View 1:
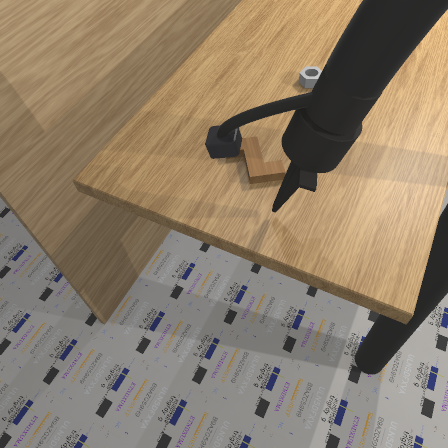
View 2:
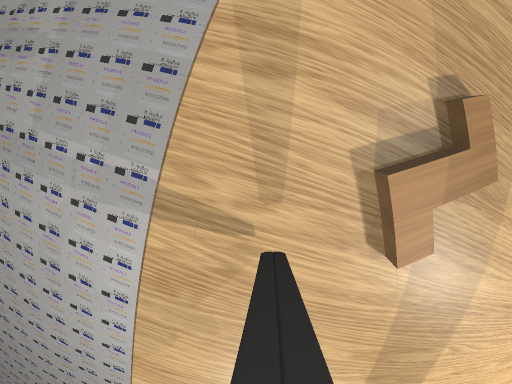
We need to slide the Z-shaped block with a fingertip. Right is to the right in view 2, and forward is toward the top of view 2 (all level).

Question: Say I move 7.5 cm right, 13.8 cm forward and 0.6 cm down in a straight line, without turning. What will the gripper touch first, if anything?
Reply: Nothing
